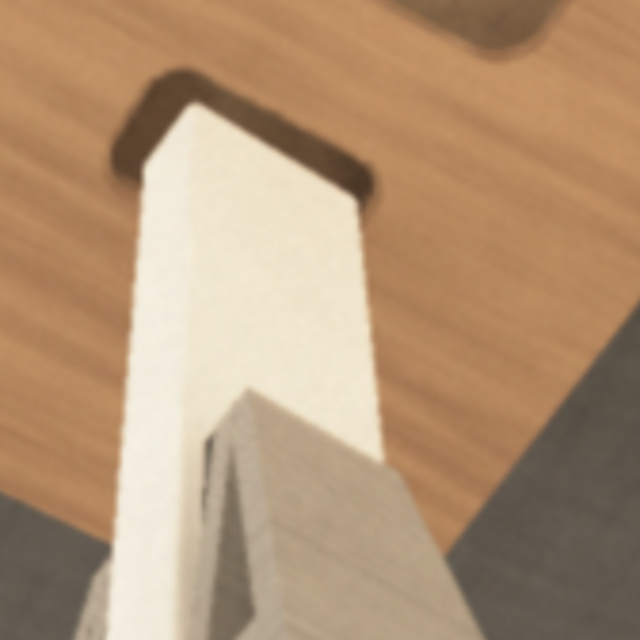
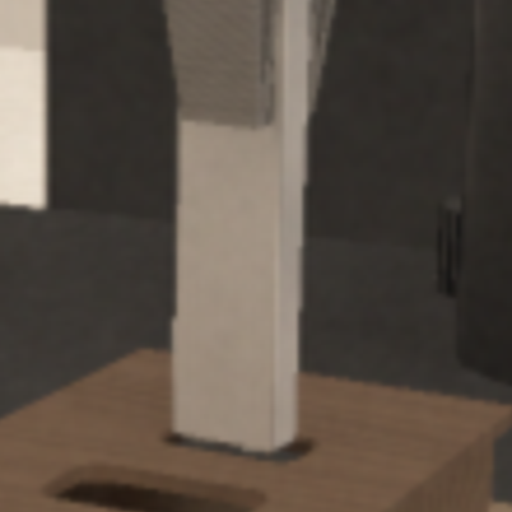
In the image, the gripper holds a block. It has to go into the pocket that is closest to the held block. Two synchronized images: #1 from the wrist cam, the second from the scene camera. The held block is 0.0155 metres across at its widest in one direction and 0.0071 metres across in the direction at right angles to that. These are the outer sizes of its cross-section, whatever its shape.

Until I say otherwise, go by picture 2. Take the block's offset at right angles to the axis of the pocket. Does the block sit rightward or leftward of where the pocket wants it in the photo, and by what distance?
Leftward, 0.7 mm
